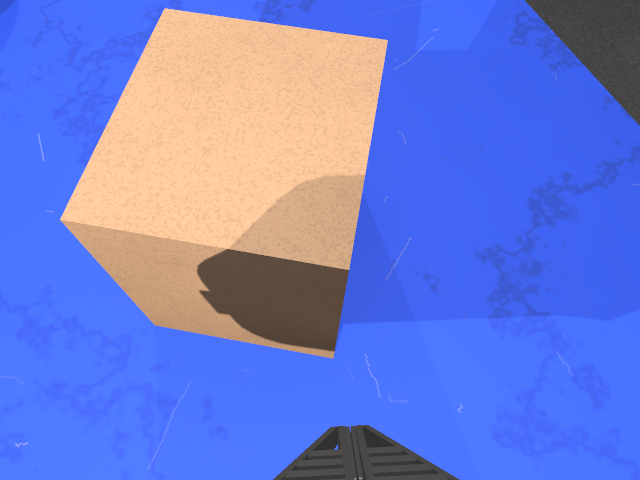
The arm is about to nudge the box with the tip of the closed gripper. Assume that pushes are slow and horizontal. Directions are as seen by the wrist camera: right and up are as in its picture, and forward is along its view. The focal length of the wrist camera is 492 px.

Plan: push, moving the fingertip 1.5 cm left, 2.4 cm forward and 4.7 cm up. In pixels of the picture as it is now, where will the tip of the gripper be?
(292, 233)

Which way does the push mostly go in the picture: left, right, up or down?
up

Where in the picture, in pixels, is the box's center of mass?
(257, 200)

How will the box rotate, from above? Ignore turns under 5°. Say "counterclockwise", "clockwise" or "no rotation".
counterclockwise

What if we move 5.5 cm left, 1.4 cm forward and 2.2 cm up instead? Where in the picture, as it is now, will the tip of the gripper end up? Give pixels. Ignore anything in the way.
(137, 327)

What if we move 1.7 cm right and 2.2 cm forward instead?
(404, 403)

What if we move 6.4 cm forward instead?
(339, 365)

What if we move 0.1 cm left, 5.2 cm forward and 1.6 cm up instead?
(336, 326)

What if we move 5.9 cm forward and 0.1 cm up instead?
(339, 365)

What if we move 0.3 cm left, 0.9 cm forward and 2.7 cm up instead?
(336, 313)

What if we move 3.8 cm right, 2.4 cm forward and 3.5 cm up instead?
(480, 277)
